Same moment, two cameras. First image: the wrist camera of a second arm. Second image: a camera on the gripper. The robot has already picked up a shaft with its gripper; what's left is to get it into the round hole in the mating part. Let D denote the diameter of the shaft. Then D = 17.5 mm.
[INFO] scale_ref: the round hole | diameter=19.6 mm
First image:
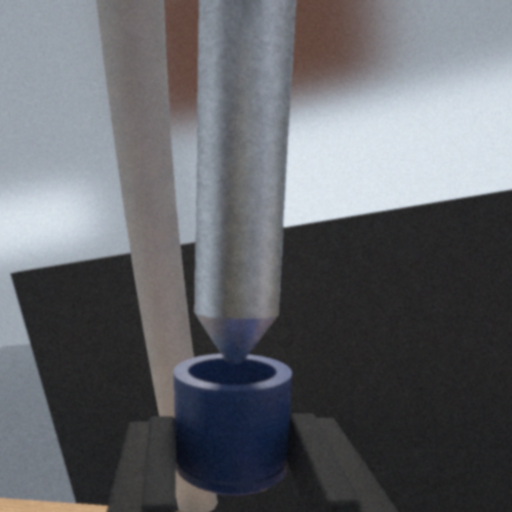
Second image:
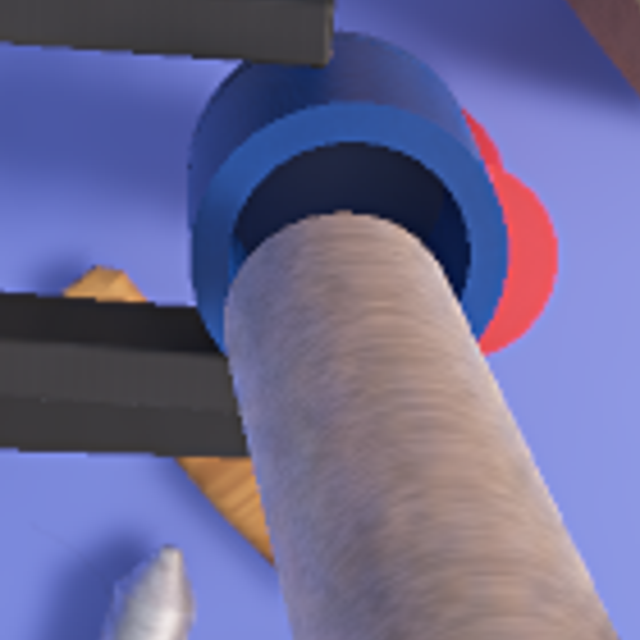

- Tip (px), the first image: [234, 361]
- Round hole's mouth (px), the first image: [231, 370]
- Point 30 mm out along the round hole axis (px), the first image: [234, 229]
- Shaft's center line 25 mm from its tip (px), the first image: [238, 241]
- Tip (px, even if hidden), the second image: [320, 272]
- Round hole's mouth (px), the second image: [349, 259]
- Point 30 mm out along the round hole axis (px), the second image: [380, 403]
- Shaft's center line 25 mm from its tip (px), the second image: [366, 402]
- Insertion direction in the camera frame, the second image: [-0.07, -0.43, 0.90]
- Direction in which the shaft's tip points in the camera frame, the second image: [-0.14, -0.46, 0.88]
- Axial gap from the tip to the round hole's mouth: 2.8 mm
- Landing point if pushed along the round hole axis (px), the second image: [318, 261]
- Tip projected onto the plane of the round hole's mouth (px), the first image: [234, 373]
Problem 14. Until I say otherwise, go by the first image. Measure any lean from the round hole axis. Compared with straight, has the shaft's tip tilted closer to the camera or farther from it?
Closer to the camera.
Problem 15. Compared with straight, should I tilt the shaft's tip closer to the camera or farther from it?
Farther from the camera.
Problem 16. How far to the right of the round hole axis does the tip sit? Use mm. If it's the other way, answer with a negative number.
0.5
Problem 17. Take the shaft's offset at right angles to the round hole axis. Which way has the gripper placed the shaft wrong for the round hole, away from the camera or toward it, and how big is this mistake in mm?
Toward the camera, 2.5 mm.
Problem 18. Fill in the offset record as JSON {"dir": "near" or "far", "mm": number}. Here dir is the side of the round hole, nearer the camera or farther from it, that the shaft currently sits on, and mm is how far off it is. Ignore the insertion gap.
{"dir": "near", "mm": 2.5}
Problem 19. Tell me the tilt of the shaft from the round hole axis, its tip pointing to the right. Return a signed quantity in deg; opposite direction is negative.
-1
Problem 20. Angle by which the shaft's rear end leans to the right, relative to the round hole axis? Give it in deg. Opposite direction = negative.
1
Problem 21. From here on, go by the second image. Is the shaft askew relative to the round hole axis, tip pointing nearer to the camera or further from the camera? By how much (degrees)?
2 deg nearer
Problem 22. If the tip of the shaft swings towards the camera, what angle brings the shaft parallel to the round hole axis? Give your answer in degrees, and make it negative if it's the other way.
-2
